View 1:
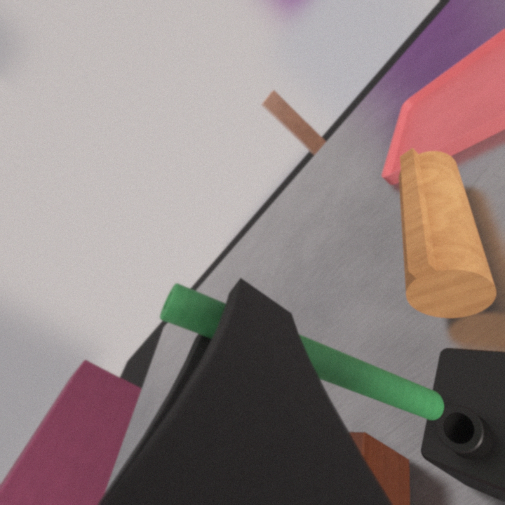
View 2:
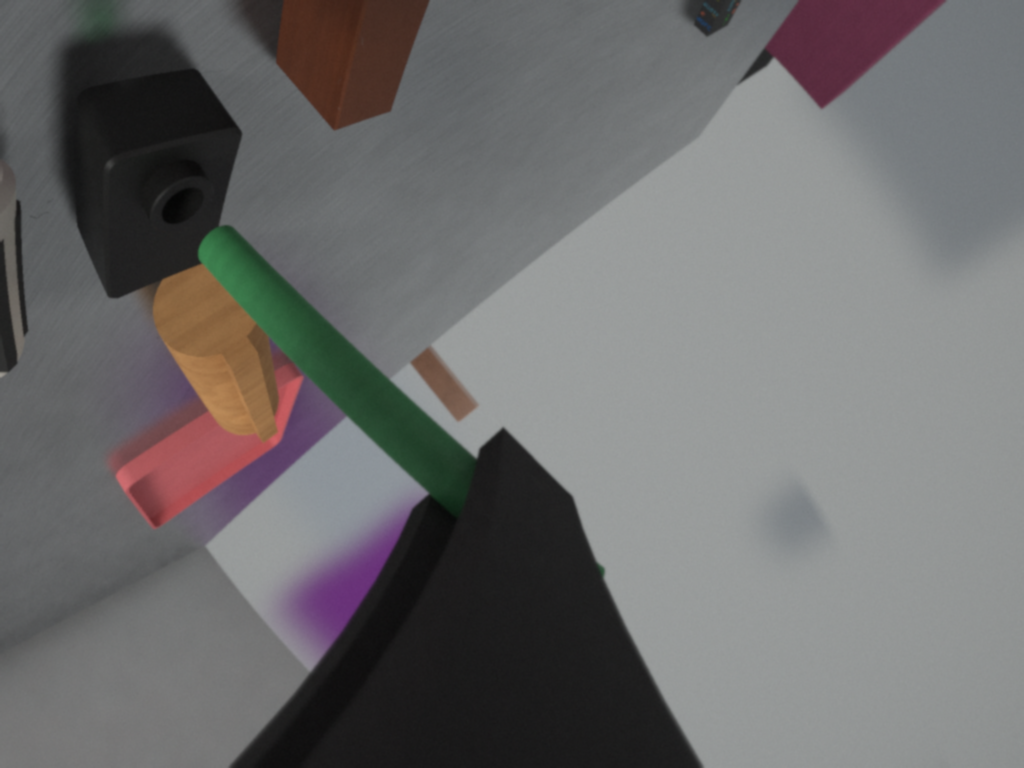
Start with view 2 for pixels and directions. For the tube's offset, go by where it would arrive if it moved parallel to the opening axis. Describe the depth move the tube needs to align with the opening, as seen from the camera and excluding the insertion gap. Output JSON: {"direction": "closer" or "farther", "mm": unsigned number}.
{"direction": "closer", "mm": 3.7}
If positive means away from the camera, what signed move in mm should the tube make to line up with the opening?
-3.7 mm
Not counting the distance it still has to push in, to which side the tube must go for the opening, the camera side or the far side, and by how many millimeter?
To the camera side, 3.7 mm.
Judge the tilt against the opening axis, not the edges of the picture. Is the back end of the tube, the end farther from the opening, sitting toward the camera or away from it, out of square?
Toward the camera
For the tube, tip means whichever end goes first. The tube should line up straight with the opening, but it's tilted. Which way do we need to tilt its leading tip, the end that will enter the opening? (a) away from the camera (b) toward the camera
b
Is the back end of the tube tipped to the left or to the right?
right
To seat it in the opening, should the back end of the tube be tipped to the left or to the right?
left
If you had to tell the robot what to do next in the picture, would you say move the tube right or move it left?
I'd say move it left.
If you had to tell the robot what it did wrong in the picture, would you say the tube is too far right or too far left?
I'd say it's too far right.
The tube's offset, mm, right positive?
2.1 mm
